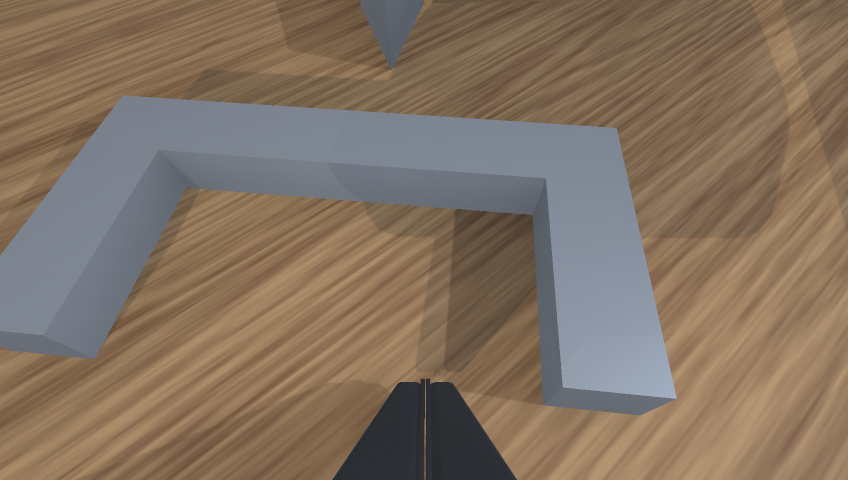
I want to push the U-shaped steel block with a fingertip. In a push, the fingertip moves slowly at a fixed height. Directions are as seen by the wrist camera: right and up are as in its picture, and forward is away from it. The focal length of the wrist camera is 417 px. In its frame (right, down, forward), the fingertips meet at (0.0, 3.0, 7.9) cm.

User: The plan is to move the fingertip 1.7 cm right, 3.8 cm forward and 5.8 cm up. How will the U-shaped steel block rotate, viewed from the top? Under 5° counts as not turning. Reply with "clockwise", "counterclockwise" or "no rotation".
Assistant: counterclockwise
